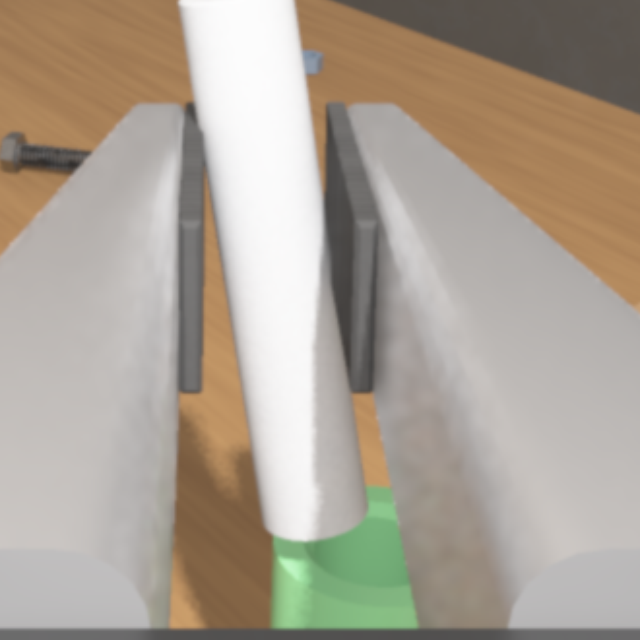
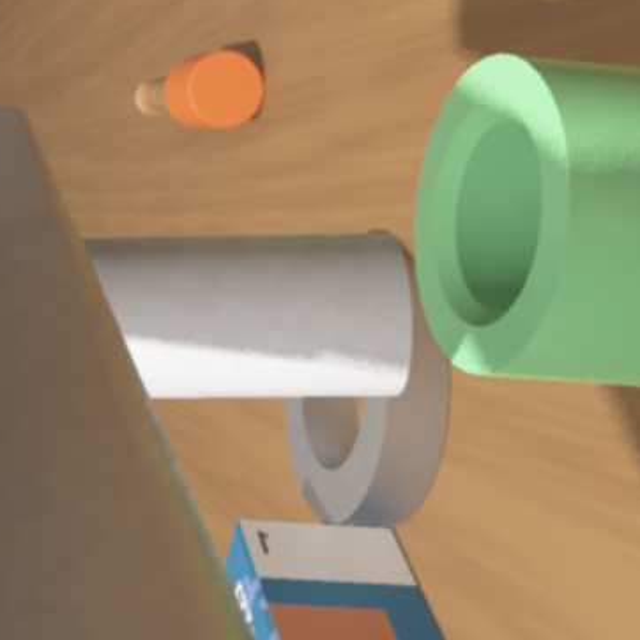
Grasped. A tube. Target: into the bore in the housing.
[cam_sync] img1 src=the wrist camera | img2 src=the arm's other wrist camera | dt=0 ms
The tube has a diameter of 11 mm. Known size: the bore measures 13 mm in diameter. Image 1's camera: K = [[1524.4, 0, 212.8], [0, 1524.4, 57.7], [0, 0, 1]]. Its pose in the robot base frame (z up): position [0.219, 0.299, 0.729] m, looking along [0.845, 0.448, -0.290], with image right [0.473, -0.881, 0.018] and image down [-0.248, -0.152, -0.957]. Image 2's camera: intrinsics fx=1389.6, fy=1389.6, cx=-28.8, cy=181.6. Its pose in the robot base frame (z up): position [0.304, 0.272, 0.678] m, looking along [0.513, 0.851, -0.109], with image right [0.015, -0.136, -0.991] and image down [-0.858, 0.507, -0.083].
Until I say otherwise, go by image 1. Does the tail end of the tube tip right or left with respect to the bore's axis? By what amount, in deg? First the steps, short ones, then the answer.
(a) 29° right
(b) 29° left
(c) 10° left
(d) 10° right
Tip at x=315, y=512
50 mm back along its center line: x=242, y=41
If it were straight, that would be at x=335, y=47
The difference has a component of 94.9 px left
At about 10.51 px/mm, that's 94.9 / 10.51 = 9.0 mm
Its tail end leans asin(9.0 / 50) = 10° that way, so its tip points right
Answer: c

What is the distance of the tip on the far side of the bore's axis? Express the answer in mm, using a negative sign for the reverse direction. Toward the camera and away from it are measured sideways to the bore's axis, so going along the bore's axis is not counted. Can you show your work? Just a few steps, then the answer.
Image 1: tip at x=315, y=512, bore at x=375, y=542
Image 2: tip at x=391, y=313, bore at x=483, y=213
Let g be the gap along the axis, d the offset away from image 1's camera, and s the offset to the right in image 1
s ≈ -6.4 mm
In image 1 it looks 2.4 mm out along the axis: 0.83 g + 0.56 d + 0.01 s = 2.4
In image 2 it looks 7.3 mm across the axis (down is positive): -0.6 d - 0.8 s = 7.3
Solving: g = 5.4 mm, d = -3.6 mm
Answer: -3.6

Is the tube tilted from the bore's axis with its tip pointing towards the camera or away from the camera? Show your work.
If it were straight, the tube would be seen about 57° from end-on
It's seen about 62° from end-on
Its tail end leans 62 - 57 = 5° away from the camera, so its tip points towards the camera
Answer: towards

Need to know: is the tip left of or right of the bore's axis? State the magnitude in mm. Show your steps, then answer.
Tip at x=315, y=512, bore at x=375, y=542
Gap along the axis ≈ 5.5 mm
Pushed straight in, it lands at x=313, y=558
Its miss has a component of 61.3 px left
Scale that way ≈ 9.57 px/mm
Offset = 61.3 / 9.57 = 6.4 mm
Answer: left, 6.4 mm

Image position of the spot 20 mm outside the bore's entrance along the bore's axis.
x=384, y=373

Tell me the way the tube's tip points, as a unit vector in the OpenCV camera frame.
[0.15, 0.97, 0.20]

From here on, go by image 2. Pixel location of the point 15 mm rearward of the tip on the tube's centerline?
x=169, y=316

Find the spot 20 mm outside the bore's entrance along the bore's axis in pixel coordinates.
x=196, y=189

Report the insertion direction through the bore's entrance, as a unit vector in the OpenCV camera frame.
[0.99, 0.08, 0.11]

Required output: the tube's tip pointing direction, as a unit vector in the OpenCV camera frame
[1.00, -0.02, -0.06]

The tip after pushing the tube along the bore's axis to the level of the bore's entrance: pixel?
x=467, y=319
